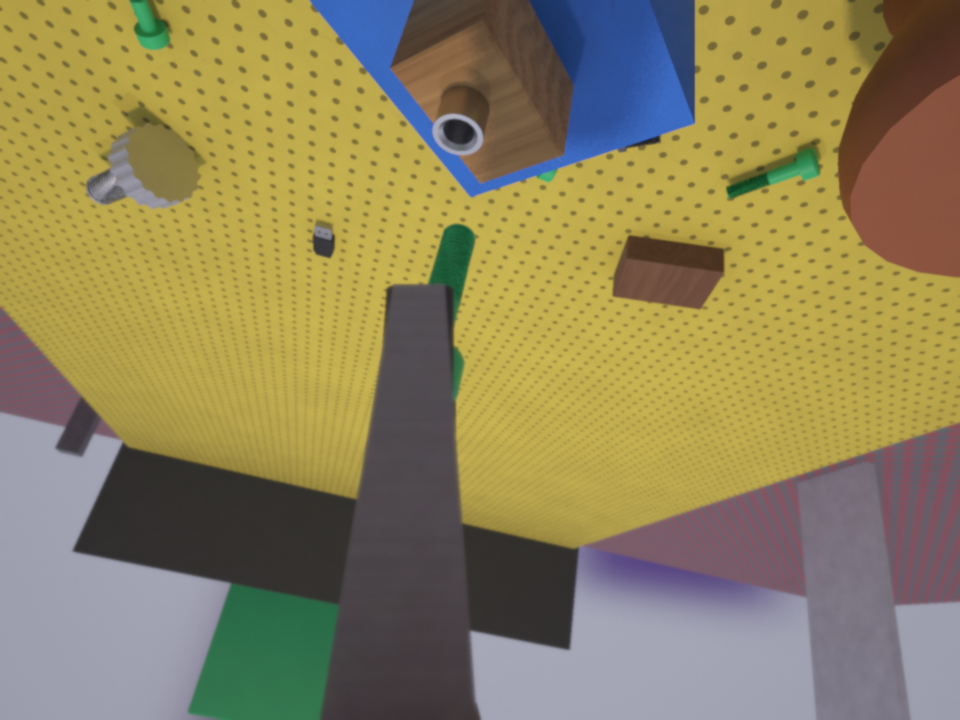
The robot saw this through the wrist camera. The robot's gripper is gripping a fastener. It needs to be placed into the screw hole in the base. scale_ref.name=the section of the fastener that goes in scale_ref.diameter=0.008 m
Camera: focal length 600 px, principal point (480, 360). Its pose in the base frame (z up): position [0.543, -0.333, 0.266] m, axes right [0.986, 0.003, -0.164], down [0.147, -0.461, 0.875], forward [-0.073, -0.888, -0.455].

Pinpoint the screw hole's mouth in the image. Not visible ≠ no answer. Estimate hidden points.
(457, 135)
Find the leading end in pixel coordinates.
(459, 236)
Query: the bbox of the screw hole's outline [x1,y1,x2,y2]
[442, 122, 473, 147]
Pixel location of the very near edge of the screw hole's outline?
(460, 123)
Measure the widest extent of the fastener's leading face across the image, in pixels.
33 px
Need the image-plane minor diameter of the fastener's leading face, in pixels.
25 px
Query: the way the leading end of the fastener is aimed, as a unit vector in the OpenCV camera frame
[0.15, -0.77, 0.62]
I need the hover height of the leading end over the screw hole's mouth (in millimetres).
36.4 mm
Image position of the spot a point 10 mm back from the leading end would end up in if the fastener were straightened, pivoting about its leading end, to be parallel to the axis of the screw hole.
(451, 270)
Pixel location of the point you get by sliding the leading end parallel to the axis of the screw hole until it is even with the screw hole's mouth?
(484, 127)
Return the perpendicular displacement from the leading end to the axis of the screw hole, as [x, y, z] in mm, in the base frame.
[-7.2, -3.8, 0.0]
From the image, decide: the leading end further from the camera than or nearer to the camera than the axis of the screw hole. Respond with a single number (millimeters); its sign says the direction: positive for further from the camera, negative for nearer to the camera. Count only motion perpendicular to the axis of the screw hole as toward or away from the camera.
-5.1
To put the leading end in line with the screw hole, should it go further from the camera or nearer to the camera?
Further
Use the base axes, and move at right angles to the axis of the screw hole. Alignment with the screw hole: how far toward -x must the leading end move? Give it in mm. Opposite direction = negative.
7.2
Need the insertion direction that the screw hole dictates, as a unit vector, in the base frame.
[0.00, 0.00, -1.00]
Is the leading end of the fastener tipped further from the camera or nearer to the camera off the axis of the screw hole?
Further
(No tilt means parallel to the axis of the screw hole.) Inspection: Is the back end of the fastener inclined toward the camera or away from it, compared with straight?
The back end is inclined 11° toward the camera.
